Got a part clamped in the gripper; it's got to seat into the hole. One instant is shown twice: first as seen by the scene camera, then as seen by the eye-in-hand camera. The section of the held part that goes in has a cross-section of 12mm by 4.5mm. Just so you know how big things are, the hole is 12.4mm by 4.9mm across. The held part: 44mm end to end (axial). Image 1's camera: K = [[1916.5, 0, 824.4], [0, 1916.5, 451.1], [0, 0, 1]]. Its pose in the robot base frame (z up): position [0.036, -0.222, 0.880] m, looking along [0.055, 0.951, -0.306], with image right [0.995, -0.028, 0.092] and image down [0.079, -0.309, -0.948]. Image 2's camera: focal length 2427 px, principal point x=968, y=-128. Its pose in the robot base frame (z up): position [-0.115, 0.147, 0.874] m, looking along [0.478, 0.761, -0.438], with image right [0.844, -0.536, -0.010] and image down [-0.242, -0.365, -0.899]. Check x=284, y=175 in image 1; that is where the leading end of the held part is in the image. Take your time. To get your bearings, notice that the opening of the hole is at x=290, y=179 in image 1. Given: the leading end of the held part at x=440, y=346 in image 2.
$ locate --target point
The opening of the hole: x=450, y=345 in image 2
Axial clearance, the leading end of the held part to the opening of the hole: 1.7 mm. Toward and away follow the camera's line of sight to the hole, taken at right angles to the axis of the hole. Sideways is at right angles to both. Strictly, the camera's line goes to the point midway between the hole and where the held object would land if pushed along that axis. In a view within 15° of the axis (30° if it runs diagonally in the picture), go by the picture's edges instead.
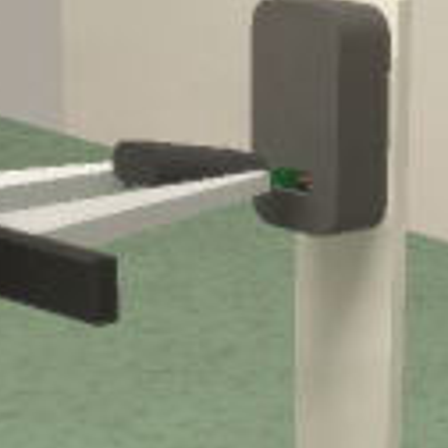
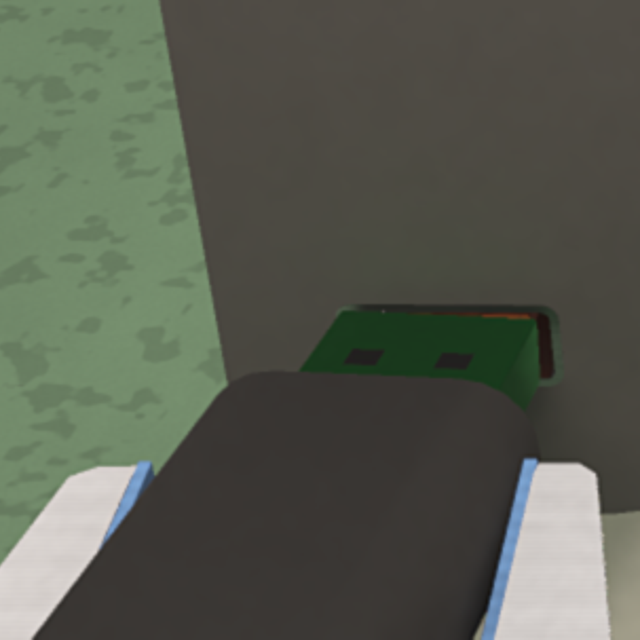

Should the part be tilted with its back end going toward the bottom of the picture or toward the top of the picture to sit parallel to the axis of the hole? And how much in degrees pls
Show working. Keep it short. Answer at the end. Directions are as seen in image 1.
Leading end at x=284, y=175
30 mm back along its center line: x=185, y=167
If it were straight, that would be at x=189, y=187
The difference has a component of 20.5 px toward the top of the picture
At about 4.25 px/mm, that's 20.5 / 4.25 = 4.8 mm
Its back end leans asin(4.8 / 30) = 9° that way, so its leading end points toward the bottom of the picture
So: 9° down
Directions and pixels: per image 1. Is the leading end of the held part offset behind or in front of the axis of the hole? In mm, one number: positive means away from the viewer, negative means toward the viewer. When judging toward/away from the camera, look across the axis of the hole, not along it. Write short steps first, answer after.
Image 1: leading end at x=284, y=175, hole at x=290, y=179
Image 2: leading end at x=440, y=346, hole at x=450, y=345
Let g be the gap along the axis, d the offset away from image 1's camera, and s the offset downward in image 1
s ≈ -1.2 mm
In image 1 it looks 1.1 mm out along the axis: 0.74 g + 0.67 d = 1.1
In image 2 it looks -0.5 mm across the axis (right is positive): -0.81 d + 0.59 s = -0.5
Solving: g = 1.7 mm, d = -0.3 mm
So: -0.3
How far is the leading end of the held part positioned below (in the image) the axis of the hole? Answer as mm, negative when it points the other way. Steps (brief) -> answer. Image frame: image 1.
Leading end at x=284, y=175, hole at x=290, y=179
Gap along the axis ≈ 1.7 mm
Pushed straight in, it lands at x=289, y=175
Its miss has a component of 4.7 px toward the top of the picture
Scale that way ≈ 4.01 px/mm
Offset = 4.7 / 4.01 = 1.2 mm
So: -1.2
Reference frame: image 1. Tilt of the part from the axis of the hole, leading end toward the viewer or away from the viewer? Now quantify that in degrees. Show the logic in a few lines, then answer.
Leading end at x=284, y=175
30 mm back along its center line: x=185, y=167
If it were straight, that would be at x=189, y=187
The difference has a component of 2.2 px away from the viewer
At about 2.78 px/mm, that's 2.2 / 2.78 = 0.8 mm
Its back end leans asin(0.8 / 30) = 2° that way, so its leading end points toward the viewer
So: 2° toward
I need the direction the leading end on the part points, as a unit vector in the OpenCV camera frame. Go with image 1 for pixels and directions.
[0.56, -0.05, 0.82]
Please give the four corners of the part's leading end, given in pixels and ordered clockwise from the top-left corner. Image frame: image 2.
x=340, y=308, x=537, y=316, x=541, y=384, x=346, y=375
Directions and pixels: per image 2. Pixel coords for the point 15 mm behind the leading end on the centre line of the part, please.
x=358, y=481
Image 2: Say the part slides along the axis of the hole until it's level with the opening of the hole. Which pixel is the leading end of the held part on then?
x=447, y=328
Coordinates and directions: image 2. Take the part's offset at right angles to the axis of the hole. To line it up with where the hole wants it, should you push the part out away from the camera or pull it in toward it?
Push out
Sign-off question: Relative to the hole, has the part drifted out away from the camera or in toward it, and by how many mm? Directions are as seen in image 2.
In toward the camera, 1.1 mm
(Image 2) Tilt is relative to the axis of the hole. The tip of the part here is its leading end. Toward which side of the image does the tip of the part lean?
Right
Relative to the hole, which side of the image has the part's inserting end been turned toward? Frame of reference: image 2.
Right
